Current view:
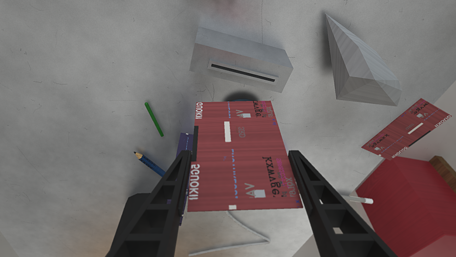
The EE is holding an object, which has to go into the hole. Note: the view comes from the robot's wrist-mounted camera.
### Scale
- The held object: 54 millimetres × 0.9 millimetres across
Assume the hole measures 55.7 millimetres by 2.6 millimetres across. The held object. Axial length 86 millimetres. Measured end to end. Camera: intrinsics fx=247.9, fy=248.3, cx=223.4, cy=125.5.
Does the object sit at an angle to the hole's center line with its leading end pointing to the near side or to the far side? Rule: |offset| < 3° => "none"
none
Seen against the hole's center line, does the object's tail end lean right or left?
Right
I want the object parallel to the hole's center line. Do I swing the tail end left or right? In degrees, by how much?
2° left
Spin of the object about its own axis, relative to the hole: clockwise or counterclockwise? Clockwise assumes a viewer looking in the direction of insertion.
Counterclockwise
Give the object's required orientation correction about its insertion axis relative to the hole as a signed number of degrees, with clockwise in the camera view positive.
15°
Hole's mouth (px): [243, 73]
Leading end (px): [233, 101]
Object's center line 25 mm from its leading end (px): [236, 124]
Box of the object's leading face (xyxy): [198, 100, 268, 102]
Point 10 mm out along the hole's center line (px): [244, 79]
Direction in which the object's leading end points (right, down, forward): [-0.04, -0.66, 0.75]
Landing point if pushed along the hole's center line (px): [232, 75]
